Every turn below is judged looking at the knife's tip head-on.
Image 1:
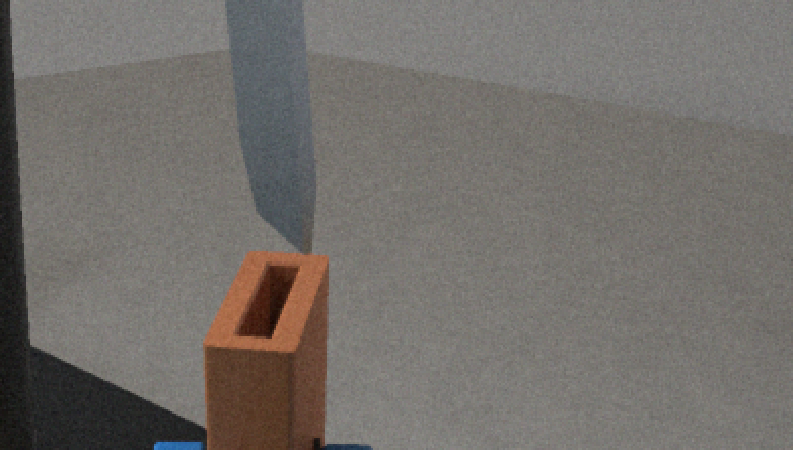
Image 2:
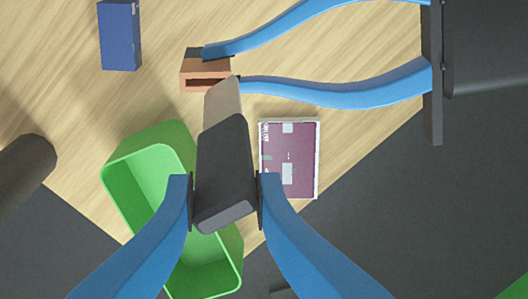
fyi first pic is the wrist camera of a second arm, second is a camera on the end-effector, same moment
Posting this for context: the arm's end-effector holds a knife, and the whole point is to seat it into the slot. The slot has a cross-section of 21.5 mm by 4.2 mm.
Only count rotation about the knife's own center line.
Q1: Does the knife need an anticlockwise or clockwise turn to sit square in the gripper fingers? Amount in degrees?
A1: 31° anticlockwise
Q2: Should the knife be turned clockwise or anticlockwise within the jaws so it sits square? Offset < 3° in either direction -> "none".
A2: Anticlockwise
